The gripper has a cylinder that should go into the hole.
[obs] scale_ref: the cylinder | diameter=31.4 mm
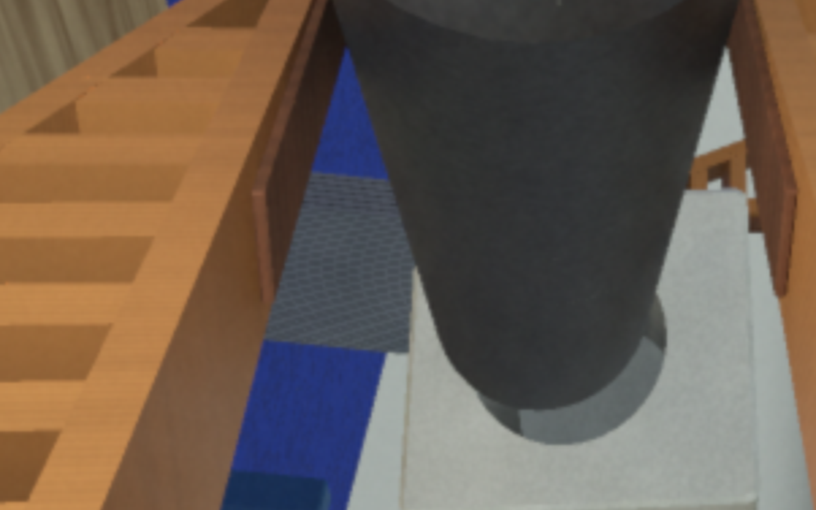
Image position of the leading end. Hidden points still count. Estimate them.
[542, 301]
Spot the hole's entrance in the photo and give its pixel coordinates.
[566, 339]
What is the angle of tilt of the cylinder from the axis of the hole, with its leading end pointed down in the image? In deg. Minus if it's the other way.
0
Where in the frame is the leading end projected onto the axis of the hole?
[546, 299]
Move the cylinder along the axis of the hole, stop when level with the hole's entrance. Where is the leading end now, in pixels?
[563, 341]
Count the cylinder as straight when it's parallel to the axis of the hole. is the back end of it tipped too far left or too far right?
right
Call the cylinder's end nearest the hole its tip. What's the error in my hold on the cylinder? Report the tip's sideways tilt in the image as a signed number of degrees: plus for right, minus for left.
-7°
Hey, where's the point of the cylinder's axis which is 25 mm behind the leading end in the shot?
[542, 257]
